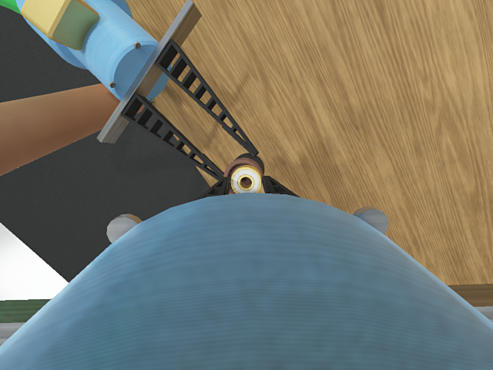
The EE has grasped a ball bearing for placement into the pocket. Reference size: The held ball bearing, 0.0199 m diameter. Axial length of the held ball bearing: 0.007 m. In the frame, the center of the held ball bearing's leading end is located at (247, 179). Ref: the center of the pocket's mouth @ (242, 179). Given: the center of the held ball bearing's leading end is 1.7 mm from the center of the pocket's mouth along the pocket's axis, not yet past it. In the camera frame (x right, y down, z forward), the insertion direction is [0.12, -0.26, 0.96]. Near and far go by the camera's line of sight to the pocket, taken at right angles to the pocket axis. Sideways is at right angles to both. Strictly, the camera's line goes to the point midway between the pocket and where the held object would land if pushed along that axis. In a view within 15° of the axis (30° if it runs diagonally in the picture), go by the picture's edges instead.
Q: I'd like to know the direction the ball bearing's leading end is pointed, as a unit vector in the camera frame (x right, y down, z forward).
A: [0.12, -0.28, 0.95]
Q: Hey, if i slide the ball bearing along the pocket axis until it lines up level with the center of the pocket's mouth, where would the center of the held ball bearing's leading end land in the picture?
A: (247, 179)
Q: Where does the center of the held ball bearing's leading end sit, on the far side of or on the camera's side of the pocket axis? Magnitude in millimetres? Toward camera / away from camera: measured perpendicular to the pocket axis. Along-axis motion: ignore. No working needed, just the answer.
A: Camera's side, 1.5 mm
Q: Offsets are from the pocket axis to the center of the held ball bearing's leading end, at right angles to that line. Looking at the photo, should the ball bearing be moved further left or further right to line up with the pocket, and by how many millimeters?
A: Further left, 2.8 mm
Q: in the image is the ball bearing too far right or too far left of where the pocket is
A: too far right
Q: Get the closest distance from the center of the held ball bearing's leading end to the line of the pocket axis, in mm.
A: 3.1 mm
